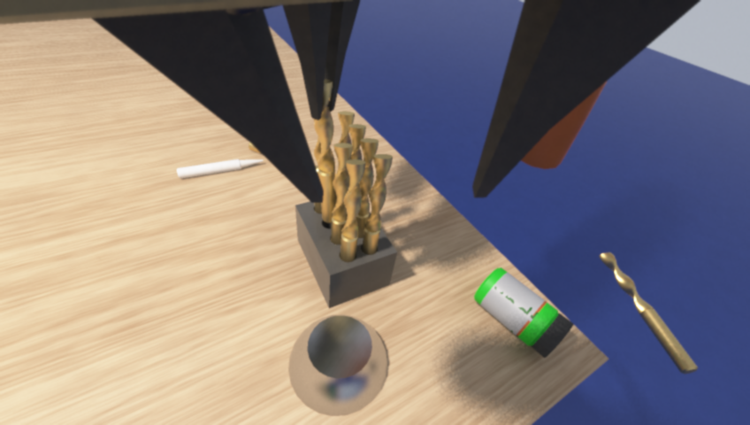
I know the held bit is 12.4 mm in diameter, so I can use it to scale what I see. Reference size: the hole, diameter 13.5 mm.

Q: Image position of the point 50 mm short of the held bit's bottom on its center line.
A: [326, 173]
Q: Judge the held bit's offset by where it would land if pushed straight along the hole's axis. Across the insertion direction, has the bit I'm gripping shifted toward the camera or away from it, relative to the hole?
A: It has shifted toward the camera.
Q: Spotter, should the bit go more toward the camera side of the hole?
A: No
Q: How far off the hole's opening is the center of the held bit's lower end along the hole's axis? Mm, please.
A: 10.1 mm
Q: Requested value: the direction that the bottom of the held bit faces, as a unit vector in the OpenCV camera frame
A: [-0.06, 0.66, 0.75]
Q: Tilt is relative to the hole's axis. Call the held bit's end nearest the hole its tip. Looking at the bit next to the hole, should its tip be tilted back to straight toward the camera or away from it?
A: Its tip should be tilted back toward the camera.
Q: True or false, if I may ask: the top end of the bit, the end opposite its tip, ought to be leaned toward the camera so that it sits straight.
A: False
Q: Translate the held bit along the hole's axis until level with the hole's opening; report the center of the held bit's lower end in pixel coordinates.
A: [329, 226]
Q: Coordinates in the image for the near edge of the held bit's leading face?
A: [329, 222]
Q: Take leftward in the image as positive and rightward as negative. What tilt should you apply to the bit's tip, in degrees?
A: 3°
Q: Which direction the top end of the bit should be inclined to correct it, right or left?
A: It should be inclined to the right.
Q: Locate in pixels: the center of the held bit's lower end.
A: [329, 217]
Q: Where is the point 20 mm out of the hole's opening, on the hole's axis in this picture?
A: [330, 205]
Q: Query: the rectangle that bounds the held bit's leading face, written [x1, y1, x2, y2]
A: [323, 213, 335, 222]
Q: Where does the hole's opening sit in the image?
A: [329, 222]
